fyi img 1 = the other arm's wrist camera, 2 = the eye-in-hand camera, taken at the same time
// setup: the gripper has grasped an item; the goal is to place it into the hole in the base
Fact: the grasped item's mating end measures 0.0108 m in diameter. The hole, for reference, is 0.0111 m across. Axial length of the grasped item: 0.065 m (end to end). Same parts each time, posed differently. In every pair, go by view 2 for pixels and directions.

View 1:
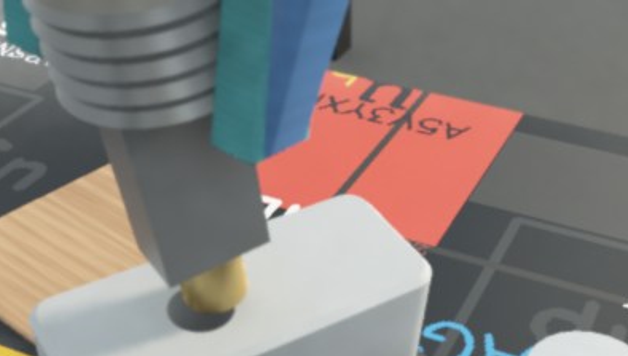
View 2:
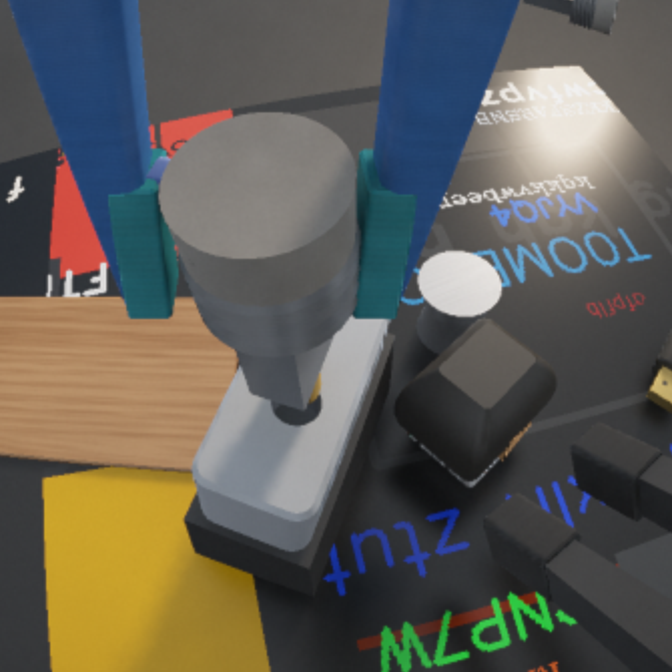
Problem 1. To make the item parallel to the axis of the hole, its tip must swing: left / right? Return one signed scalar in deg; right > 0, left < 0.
-7
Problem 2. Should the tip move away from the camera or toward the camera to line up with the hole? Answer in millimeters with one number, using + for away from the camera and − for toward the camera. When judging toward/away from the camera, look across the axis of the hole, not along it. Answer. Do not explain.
-3.7
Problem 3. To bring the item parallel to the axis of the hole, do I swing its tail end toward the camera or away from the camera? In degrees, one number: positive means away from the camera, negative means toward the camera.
+5
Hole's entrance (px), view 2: [296, 402]
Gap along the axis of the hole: 0.9 mm

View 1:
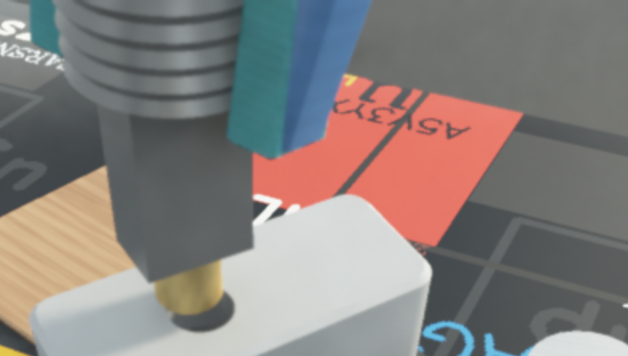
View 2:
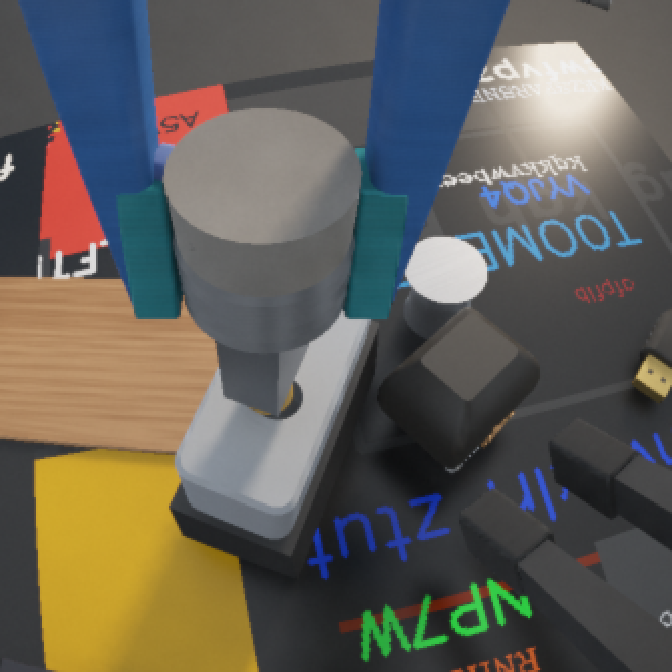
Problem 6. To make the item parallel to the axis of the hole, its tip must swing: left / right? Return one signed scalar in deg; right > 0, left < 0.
-1
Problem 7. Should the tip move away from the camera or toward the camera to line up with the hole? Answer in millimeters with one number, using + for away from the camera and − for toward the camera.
+0.3
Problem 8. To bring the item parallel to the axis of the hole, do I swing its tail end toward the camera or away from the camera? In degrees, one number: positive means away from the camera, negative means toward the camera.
-2
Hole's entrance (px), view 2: [277, 396]
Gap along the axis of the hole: 2.2 mm

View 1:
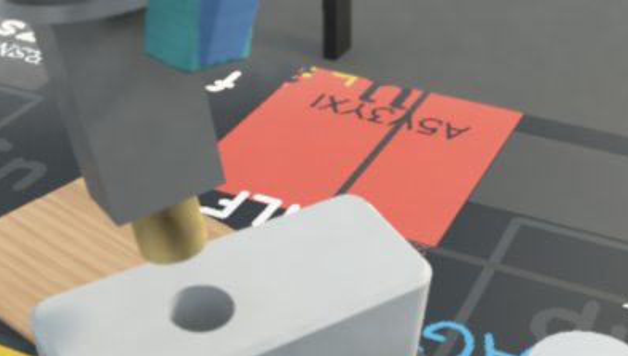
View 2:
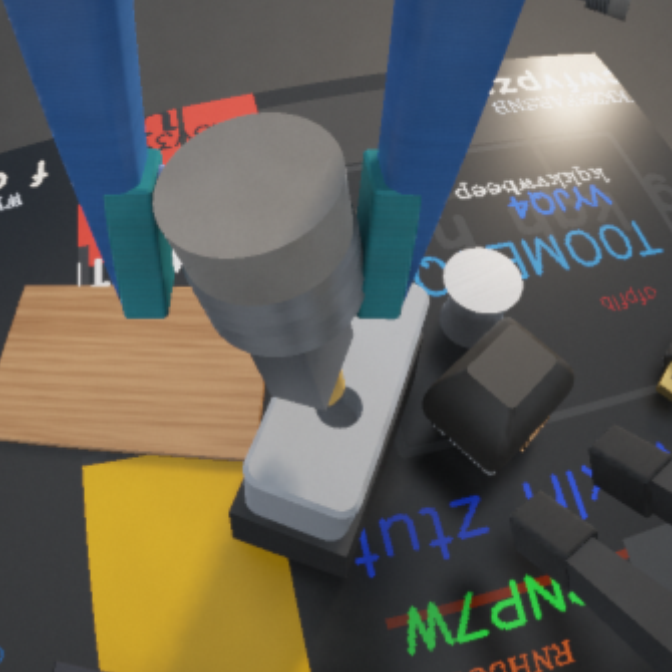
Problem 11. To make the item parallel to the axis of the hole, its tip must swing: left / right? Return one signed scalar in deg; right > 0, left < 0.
-13
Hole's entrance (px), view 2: [339, 406]
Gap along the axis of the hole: 10.2 mm
